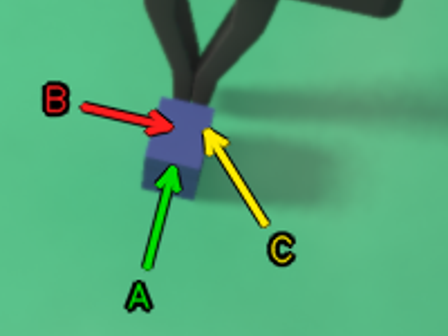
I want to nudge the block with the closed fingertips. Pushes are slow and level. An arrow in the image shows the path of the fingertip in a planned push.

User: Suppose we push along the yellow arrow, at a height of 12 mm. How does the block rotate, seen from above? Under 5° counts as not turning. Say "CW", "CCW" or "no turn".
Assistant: CCW
